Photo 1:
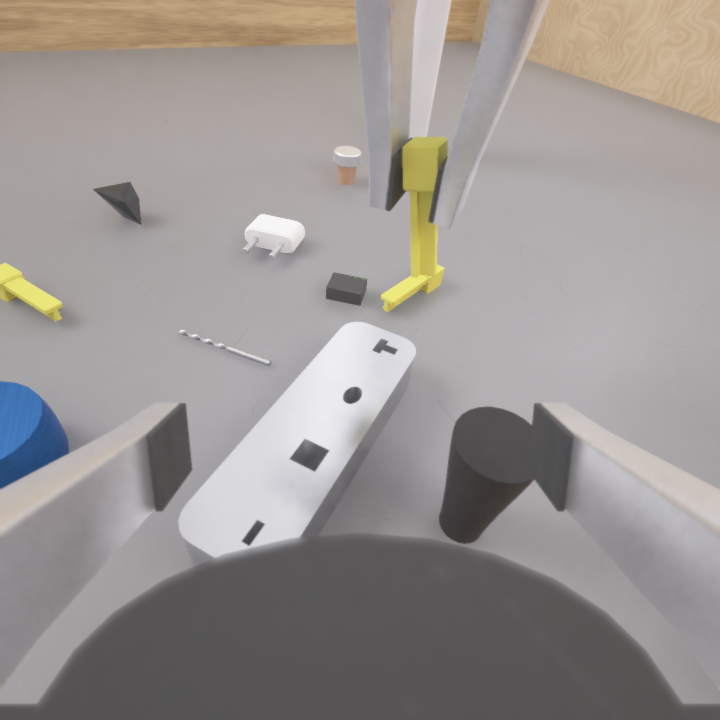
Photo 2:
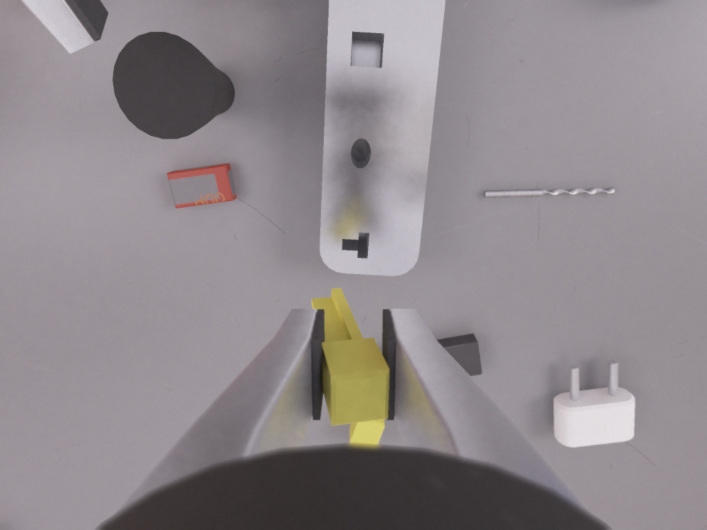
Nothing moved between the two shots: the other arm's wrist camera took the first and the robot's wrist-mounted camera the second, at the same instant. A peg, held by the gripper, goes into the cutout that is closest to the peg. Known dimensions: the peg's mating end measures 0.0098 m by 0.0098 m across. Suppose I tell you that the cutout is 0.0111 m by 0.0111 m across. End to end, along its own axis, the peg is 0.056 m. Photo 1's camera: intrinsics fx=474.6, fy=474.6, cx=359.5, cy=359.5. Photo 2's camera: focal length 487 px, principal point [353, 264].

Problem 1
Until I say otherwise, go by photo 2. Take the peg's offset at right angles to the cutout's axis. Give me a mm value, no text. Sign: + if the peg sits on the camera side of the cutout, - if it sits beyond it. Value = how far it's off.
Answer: -8

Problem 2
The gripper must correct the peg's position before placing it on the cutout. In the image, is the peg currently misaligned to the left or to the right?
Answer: To the left

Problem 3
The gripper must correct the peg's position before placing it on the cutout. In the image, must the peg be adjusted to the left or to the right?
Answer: To the right

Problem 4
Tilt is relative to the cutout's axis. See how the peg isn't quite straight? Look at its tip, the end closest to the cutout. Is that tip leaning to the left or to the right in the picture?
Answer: Left
